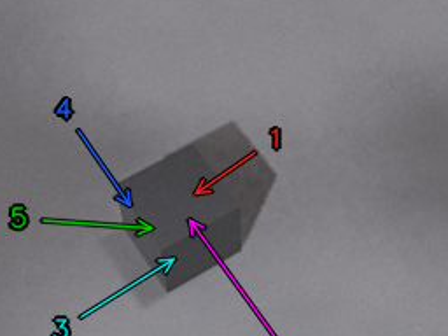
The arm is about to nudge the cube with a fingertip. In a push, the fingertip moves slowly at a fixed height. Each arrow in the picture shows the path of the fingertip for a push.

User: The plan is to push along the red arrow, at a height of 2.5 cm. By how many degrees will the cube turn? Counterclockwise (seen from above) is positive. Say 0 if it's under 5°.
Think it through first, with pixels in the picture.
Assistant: The push goes from (254, 152) to (195, 193).
In the picture, it goes mostly left.
The center of mass is at (180, 218). Projected to the push's height, it's at (178, 203).
The push's line passes through the center of mass.
Pushing left, through the center of mass, slides it with almost no turn.
Answer: 0
